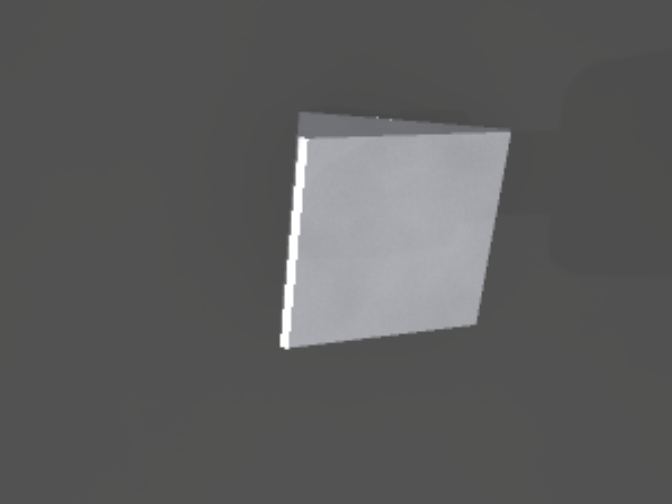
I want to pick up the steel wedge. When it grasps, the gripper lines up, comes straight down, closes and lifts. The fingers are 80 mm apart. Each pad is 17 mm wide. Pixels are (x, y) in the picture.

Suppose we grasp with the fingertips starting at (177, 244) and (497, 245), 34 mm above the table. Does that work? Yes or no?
No
